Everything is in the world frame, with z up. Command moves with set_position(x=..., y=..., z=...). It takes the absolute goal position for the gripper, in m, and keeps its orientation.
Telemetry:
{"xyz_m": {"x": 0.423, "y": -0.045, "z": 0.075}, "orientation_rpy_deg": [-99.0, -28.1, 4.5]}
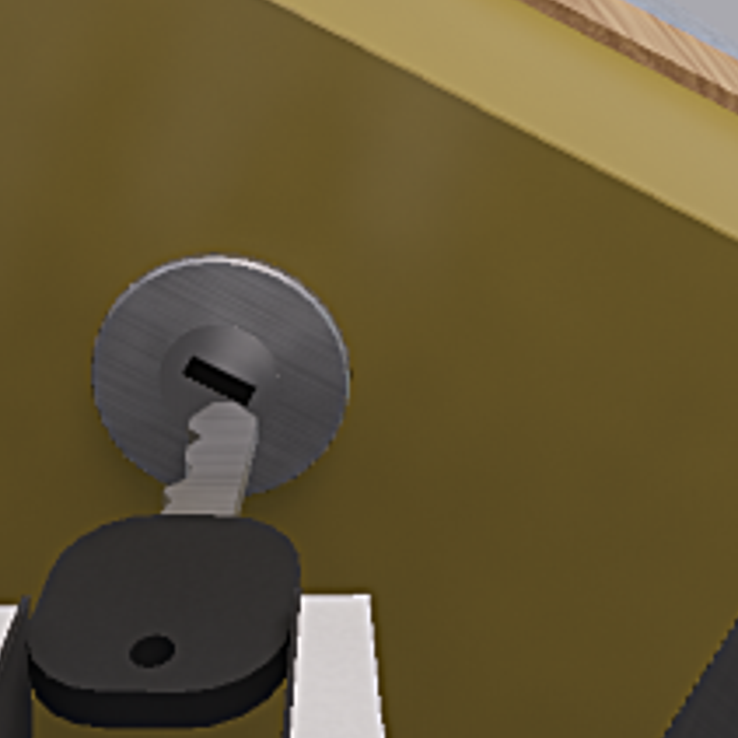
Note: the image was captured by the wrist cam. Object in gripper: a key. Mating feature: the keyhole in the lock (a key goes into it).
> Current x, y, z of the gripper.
{"x": 0.423, "y": -0.045, "z": 0.075}
